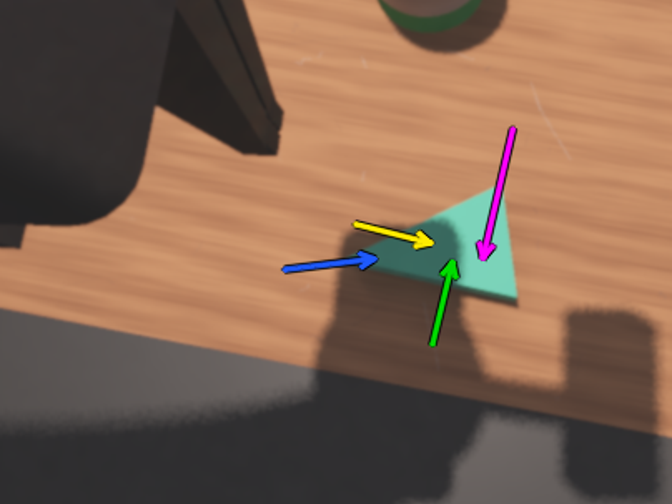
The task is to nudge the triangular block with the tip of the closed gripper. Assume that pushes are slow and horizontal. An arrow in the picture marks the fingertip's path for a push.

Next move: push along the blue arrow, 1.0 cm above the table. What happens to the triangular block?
It slides along with almost no turn.
